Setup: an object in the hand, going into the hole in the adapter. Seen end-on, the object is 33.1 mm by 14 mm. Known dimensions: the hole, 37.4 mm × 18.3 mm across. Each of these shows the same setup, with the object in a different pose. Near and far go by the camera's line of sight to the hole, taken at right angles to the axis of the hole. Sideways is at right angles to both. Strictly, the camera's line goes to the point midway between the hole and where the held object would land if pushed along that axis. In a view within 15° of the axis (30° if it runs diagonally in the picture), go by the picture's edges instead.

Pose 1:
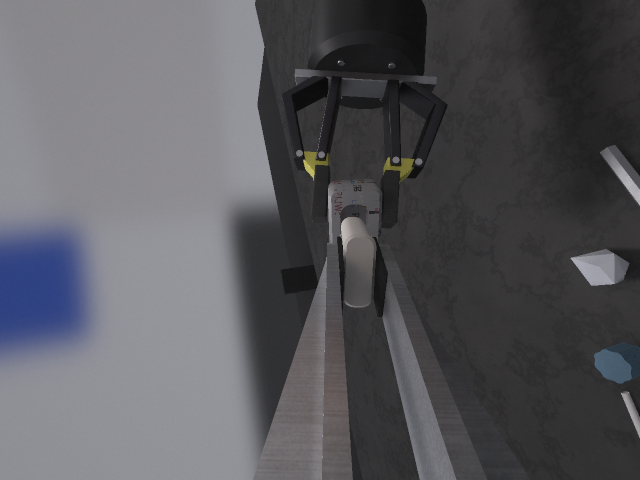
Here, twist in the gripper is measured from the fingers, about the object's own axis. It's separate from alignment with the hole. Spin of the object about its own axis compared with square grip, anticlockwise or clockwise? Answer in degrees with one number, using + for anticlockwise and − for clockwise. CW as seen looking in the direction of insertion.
0
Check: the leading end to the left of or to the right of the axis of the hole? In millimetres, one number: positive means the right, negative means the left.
-2.8
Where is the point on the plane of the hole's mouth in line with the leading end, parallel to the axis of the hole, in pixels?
[349, 231]
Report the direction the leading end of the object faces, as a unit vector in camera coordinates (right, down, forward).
[0.05, -0.20, 0.98]

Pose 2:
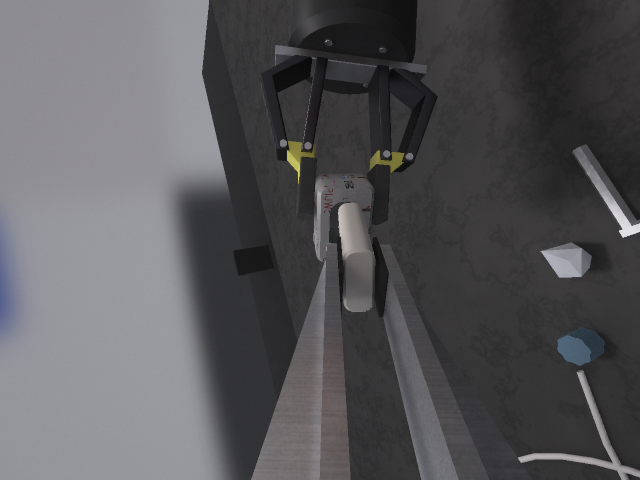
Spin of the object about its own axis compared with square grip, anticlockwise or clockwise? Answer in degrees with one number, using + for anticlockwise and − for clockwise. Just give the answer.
4
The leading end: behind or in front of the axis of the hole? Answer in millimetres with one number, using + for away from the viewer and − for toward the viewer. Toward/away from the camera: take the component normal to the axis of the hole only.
-2.7
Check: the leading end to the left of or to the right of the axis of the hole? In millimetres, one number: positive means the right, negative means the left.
4.1
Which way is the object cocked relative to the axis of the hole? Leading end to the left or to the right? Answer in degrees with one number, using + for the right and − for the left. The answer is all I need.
6
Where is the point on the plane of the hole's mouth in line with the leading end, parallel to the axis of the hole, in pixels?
[348, 223]
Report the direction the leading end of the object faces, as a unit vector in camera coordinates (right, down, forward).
[0.02, -0.44, 0.90]

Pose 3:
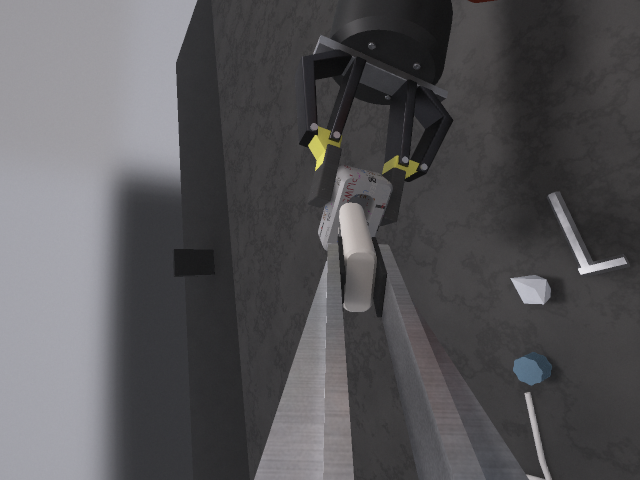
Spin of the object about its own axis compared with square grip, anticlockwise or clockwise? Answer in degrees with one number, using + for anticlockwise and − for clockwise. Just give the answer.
0
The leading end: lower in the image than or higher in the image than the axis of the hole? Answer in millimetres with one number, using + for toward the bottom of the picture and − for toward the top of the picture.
-1.5
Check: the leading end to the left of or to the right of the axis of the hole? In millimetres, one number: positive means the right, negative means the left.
-6.9
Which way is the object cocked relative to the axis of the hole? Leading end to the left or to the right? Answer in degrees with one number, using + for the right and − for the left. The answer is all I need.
11
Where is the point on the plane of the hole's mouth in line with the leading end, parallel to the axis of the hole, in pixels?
[345, 220]
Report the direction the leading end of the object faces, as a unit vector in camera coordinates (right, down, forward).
[0.02, -0.44, 0.90]

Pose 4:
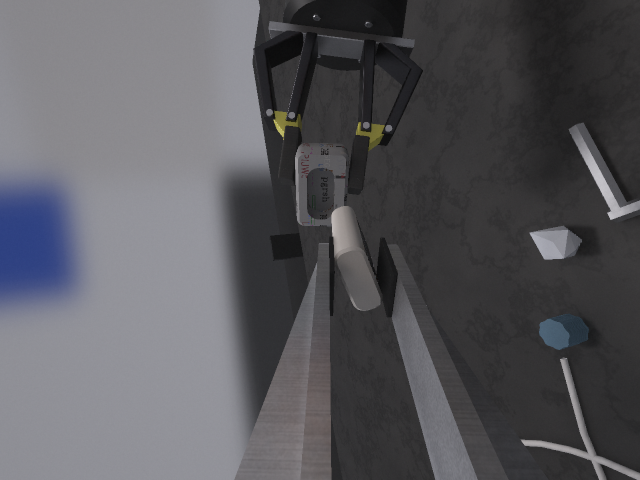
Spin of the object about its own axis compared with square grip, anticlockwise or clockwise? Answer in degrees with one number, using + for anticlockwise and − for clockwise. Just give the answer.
24
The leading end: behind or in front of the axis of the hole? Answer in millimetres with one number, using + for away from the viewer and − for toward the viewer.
11.0
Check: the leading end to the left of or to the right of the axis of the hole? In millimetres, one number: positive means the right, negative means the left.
17.6
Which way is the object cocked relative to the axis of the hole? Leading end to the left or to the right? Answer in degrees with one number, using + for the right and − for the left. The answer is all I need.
-1
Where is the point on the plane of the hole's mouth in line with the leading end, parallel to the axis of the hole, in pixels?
[347, 208]
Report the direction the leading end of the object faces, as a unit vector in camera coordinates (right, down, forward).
[0.01, -0.40, 0.92]

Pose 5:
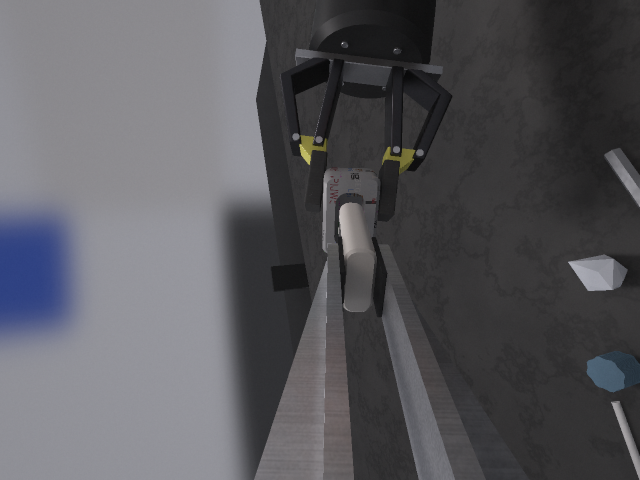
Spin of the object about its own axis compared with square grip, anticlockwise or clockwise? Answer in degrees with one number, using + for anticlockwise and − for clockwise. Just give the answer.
0
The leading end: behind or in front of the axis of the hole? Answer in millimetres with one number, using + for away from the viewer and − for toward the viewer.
0.0
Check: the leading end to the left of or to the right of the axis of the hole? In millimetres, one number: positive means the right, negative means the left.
0.0
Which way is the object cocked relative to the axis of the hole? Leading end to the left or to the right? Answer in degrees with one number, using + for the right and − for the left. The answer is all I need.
0
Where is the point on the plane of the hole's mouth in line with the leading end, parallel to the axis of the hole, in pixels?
[349, 221]
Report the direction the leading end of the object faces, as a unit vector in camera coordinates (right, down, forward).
[0.02, -0.44, 0.90]

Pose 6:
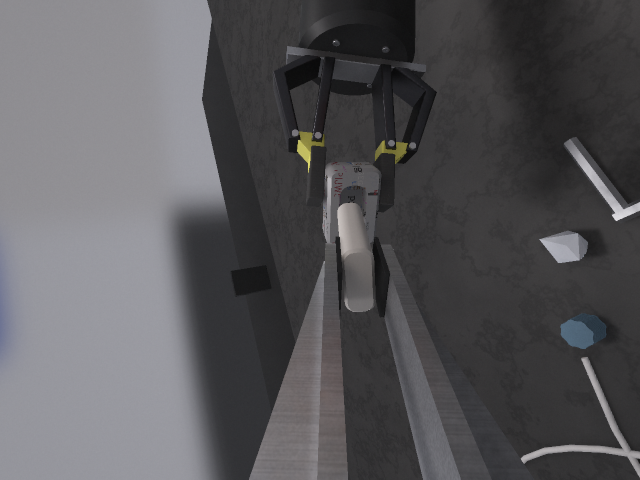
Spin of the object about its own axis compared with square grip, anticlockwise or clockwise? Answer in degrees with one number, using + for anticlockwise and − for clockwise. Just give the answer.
7
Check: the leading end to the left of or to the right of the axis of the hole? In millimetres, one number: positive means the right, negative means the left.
-5.7
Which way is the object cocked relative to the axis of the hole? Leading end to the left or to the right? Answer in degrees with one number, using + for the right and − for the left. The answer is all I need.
7
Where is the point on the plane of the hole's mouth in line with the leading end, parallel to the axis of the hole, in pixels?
[344, 216]
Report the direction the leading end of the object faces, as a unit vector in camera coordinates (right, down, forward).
[0.02, -0.44, 0.90]

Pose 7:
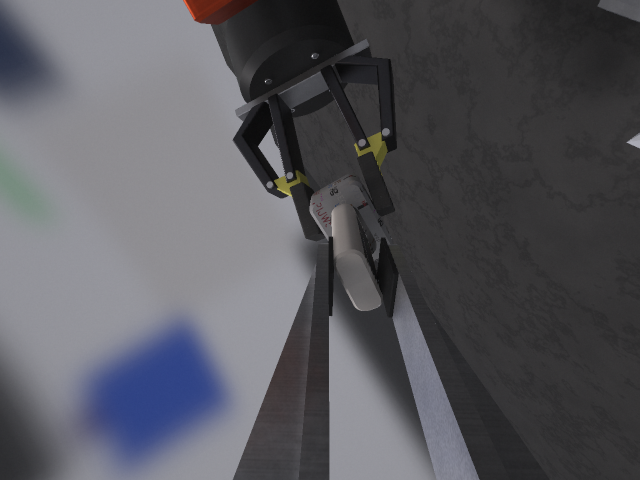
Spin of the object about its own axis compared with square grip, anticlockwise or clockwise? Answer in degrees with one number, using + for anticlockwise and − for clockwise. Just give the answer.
26
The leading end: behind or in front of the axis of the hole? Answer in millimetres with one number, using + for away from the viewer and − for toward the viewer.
-3.9
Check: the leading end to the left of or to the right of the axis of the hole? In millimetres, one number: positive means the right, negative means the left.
-1.6
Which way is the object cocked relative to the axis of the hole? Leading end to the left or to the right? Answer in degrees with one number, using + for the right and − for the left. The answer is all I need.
0
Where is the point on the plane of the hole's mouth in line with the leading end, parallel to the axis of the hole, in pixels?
[350, 227]
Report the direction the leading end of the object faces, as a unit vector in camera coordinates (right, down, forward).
[0.02, -0.44, 0.90]

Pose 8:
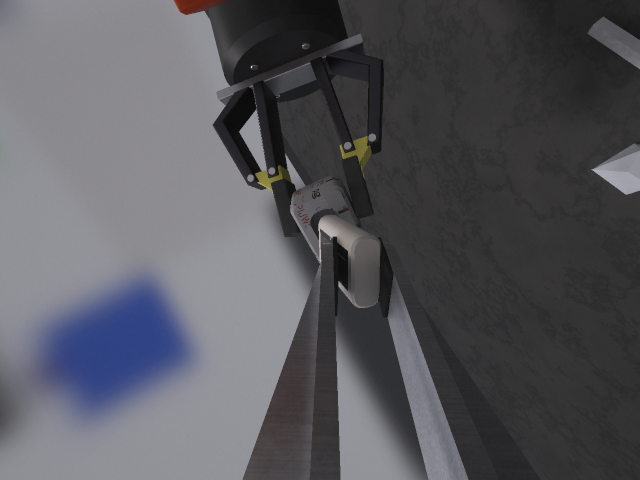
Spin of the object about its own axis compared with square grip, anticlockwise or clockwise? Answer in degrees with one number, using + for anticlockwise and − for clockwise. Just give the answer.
3
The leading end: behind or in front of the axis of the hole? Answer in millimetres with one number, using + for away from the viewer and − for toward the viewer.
0.8
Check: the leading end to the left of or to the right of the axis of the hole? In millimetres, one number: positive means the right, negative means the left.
-2.0
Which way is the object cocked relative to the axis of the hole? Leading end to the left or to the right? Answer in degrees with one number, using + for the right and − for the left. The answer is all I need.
-15
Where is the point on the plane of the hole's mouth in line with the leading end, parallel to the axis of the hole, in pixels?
[329, 236]
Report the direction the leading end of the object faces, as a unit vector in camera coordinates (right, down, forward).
[-0.24, -0.23, 0.94]
